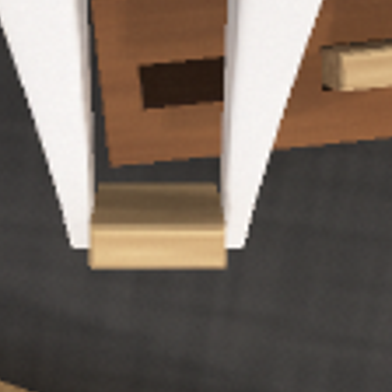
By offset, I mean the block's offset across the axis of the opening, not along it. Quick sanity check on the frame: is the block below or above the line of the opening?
Below

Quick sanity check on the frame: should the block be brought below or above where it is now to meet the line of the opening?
Above

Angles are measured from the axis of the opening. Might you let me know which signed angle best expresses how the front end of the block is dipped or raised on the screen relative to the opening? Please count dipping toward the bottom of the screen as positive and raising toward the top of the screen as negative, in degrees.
-3°

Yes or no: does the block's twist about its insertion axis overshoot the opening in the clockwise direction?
Yes

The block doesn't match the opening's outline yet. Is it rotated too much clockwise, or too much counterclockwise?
It's rotated too much clockwise.

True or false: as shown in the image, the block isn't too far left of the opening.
False

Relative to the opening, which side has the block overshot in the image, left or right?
Left
